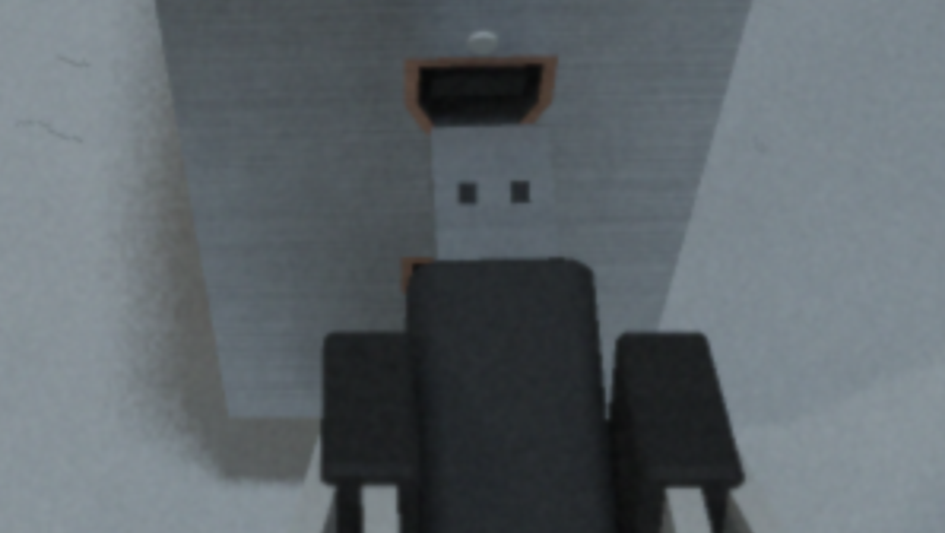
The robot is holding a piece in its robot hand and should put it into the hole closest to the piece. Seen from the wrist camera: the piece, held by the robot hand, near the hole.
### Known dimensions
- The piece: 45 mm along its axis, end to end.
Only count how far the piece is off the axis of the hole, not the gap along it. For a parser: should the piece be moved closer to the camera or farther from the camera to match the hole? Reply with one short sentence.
It should be moved closer to the camera.
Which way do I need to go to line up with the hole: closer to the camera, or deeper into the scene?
Closer to the camera.
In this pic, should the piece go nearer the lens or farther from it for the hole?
Nearer
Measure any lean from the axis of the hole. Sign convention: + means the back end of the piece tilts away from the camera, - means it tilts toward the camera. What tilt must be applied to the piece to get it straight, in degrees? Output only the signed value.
+2
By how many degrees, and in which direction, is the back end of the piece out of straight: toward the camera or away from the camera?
2°, toward the camera
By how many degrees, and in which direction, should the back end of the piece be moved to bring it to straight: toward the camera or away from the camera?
2°, away from the camera
